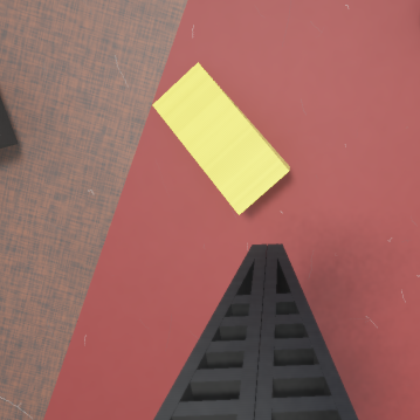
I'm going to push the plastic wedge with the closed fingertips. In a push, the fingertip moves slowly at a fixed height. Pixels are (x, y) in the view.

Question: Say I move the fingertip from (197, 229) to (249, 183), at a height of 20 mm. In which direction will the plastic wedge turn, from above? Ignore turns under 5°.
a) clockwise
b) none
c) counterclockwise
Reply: c
